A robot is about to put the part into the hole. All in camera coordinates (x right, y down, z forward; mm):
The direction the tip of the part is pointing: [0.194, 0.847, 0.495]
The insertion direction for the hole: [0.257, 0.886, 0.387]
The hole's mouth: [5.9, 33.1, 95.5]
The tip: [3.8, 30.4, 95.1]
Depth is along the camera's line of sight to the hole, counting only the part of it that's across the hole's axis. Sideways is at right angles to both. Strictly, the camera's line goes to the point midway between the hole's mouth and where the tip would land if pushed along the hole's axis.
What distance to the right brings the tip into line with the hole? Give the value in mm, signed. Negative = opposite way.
1.2
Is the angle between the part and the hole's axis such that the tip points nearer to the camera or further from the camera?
further
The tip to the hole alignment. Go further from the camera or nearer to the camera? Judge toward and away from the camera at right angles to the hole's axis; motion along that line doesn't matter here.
nearer
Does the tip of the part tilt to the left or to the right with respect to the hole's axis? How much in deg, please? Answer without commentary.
left, 2°
